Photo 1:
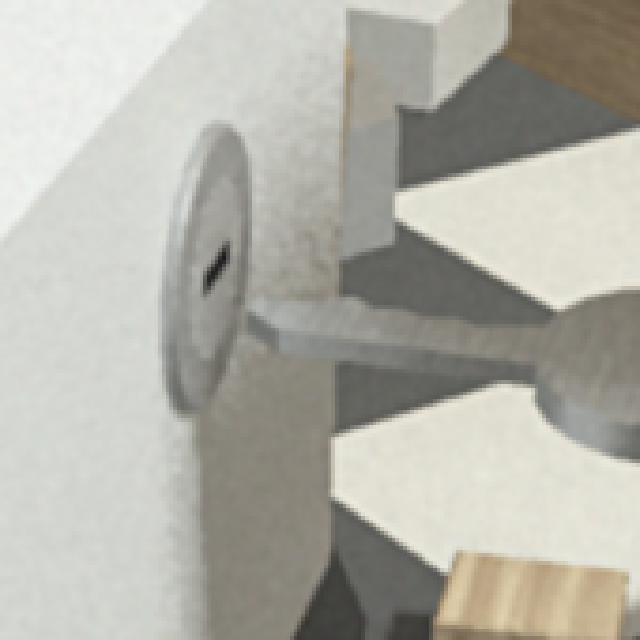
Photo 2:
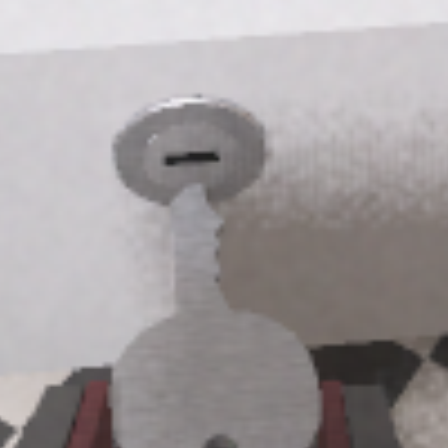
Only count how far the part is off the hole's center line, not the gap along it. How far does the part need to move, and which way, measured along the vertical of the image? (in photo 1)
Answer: 3 mm toward the top

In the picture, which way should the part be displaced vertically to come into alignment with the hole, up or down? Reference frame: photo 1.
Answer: Up

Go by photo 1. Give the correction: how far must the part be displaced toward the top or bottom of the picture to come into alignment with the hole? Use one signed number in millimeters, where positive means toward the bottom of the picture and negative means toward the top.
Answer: -3 mm

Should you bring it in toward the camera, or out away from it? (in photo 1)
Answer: In toward the camera

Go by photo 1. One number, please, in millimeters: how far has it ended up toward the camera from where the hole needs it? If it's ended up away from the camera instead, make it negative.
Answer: -2 mm
